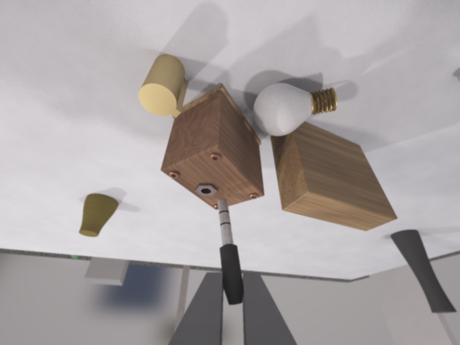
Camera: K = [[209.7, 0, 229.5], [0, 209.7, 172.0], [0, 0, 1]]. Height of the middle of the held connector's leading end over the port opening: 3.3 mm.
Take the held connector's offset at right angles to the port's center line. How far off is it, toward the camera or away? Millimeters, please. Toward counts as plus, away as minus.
-4.3 mm
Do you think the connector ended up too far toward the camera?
No
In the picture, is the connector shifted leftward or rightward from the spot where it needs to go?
It's shifted rightward.
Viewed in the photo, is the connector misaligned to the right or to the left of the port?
Right
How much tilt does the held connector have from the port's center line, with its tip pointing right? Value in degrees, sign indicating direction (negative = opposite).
-8
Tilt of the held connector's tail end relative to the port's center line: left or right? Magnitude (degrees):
8 degrees right
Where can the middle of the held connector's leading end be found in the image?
(222, 200)
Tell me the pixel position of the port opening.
(206, 191)
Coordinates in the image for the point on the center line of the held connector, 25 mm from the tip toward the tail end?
(227, 238)
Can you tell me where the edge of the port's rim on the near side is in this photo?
(206, 188)
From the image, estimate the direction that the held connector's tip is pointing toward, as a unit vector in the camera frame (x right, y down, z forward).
[-0.13, -0.78, 0.61]
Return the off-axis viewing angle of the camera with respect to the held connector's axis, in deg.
60
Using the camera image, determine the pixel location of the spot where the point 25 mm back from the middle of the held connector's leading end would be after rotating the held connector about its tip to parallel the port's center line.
(220, 239)
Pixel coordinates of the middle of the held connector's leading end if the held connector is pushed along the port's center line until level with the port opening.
(222, 195)
